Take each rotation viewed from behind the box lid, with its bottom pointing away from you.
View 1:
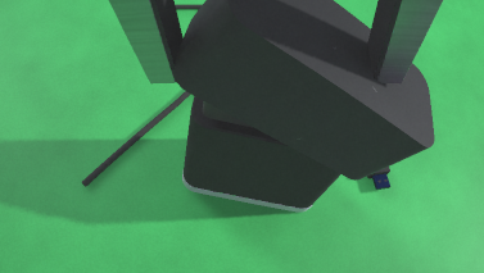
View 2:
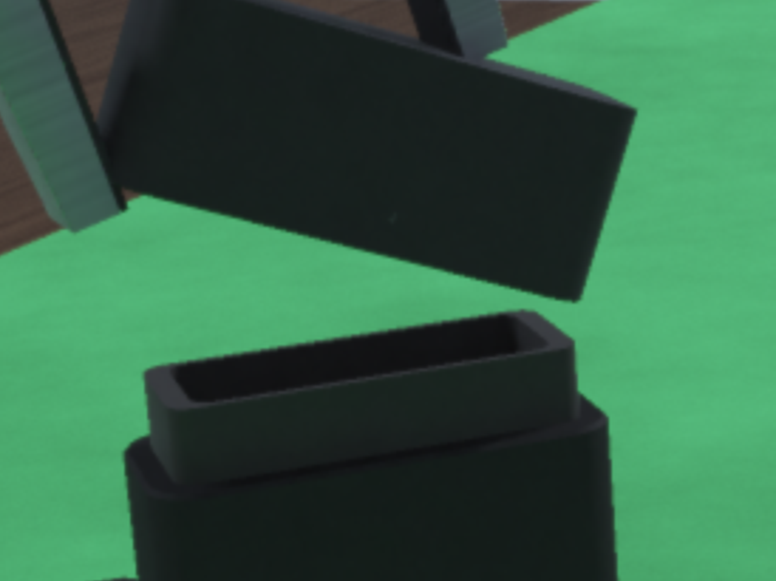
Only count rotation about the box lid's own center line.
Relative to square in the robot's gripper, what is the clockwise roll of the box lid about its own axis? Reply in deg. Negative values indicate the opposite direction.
10
